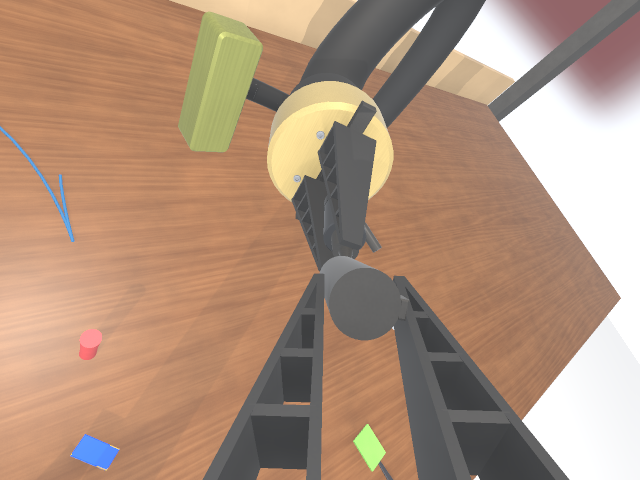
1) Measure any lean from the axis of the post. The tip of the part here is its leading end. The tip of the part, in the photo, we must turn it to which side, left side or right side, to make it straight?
right
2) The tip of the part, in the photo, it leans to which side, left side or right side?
left
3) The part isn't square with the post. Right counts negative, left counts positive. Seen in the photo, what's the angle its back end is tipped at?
-7°
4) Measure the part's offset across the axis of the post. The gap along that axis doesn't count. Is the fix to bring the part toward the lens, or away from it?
Away from the lens, 7.6 mm.
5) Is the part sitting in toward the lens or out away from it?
in
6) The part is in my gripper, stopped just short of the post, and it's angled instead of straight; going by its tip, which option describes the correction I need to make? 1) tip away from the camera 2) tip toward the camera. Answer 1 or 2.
2
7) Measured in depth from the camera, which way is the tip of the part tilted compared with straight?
Away from the camera
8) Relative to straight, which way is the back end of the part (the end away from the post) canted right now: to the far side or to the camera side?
Camera side
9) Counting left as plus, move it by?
-2.5 mm
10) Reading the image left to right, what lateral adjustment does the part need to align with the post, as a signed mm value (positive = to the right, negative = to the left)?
+2.5 mm
